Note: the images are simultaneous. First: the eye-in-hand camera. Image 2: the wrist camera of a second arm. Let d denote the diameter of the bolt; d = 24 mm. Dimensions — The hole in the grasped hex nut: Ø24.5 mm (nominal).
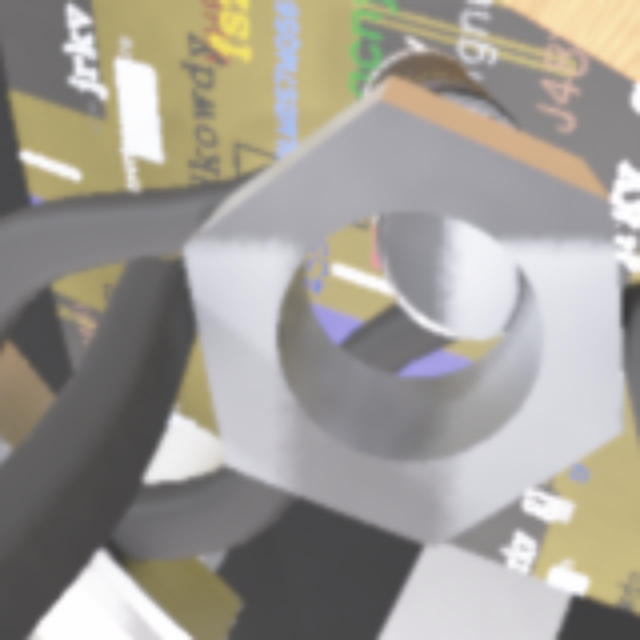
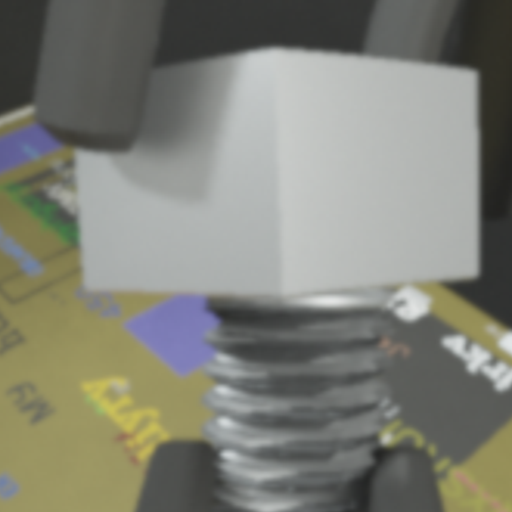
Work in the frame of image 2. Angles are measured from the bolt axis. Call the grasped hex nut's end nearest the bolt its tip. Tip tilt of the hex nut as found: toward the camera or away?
As found, the tip is tilted 3.6° away from the camera.
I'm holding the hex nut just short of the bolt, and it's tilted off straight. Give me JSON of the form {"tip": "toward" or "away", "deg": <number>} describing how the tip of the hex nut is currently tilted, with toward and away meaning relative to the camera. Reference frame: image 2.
{"tip": "away", "deg": 3.6}
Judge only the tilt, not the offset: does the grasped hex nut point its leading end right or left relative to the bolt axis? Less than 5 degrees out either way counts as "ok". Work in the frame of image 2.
ok
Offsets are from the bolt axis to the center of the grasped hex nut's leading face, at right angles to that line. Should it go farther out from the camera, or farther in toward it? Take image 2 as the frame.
Farther out from the camera, 8 mm.
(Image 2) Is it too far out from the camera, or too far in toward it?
Too far in toward the camera, 8 mm.
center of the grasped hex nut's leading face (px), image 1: (415, 275)
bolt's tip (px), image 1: (482, 245)
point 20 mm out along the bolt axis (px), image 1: (509, 307)
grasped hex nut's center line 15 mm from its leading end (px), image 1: (411, 322)
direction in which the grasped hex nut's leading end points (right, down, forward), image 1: [0.02, -0.26, 0.97]
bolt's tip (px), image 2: (299, 284)
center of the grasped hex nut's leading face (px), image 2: (280, 269)
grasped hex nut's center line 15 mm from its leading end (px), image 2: (275, 133)
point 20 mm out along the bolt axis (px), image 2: (304, 120)
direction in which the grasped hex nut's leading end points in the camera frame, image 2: [0.03, 0.95, 0.32]
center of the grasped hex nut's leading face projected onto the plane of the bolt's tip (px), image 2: (279, 288)
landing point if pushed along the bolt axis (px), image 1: (414, 269)
